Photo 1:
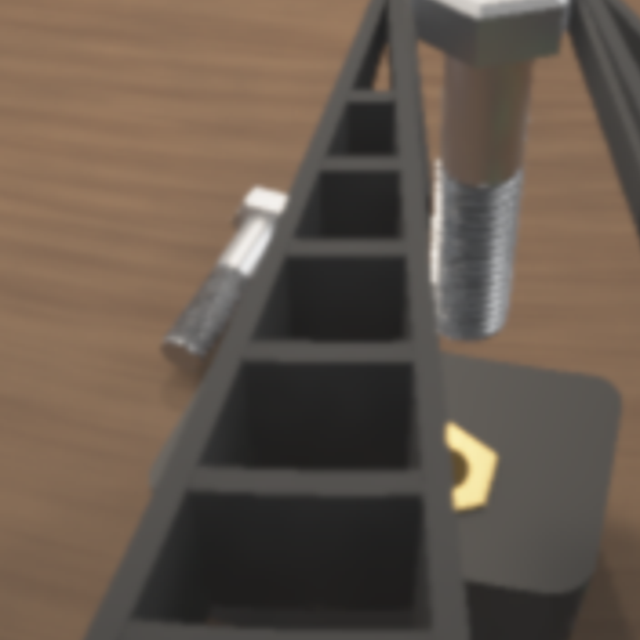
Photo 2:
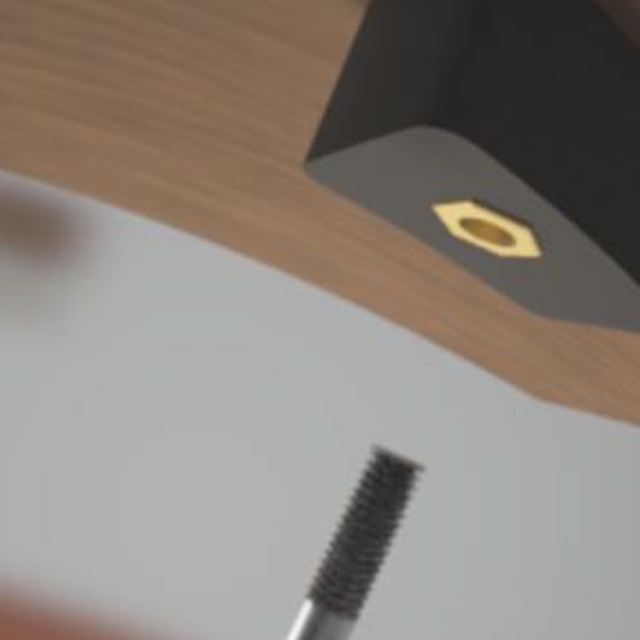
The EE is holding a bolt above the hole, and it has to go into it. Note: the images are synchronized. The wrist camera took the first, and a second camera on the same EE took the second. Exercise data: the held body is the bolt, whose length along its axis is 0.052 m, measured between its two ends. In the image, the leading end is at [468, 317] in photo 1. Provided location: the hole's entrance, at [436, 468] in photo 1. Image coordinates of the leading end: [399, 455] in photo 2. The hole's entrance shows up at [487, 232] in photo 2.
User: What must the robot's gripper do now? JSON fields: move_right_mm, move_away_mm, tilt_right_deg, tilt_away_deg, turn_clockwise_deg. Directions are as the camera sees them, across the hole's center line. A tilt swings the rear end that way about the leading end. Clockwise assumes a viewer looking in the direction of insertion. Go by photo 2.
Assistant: {"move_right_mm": 0.4, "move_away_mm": 4.3, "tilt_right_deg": 0, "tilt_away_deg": 0, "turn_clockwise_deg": 0}
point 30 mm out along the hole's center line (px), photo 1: [446, 350]
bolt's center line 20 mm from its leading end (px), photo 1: [478, 204]
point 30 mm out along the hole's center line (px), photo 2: [427, 394]
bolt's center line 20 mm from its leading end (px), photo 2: [349, 569]
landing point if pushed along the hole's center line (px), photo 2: [487, 223]
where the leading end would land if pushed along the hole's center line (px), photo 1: [450, 487]
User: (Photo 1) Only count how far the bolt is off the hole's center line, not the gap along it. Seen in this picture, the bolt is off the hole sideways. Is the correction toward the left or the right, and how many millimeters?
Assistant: Toward the left, 2 mm
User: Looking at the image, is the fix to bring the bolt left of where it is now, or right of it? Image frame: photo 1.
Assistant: The fix is to bring it left.
